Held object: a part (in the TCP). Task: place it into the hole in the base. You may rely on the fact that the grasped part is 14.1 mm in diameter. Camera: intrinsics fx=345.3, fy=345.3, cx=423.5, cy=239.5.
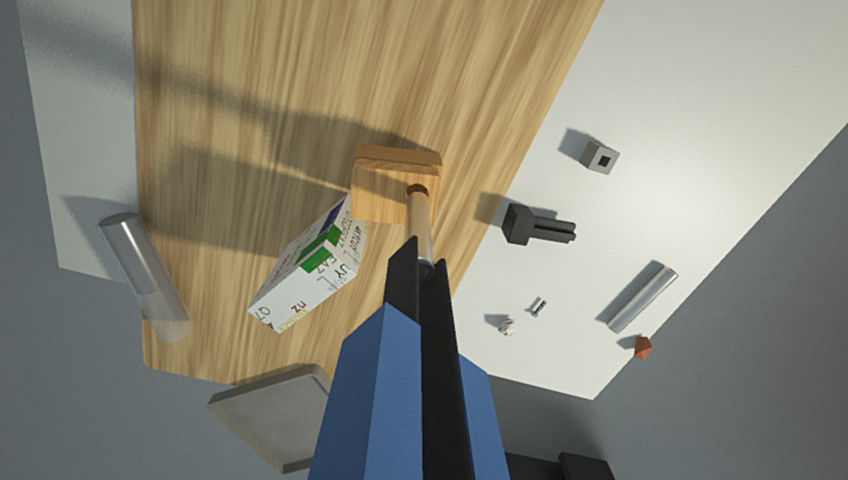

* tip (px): (417, 202)
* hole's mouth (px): (416, 194)
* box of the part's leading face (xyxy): [406, 191, 429, 212]
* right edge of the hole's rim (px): (428, 194)
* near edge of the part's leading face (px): (417, 191)
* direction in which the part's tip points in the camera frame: [-0.02, -0.48, 0.87]
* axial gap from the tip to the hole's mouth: 7 mm
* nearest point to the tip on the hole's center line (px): (416, 198)
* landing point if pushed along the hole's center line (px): (417, 198)
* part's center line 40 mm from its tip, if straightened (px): (417, 232)

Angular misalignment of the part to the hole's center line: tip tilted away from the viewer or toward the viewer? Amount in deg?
0°

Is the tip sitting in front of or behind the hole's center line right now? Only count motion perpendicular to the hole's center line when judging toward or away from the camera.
behind

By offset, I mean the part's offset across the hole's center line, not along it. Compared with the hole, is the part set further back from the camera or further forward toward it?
Further back
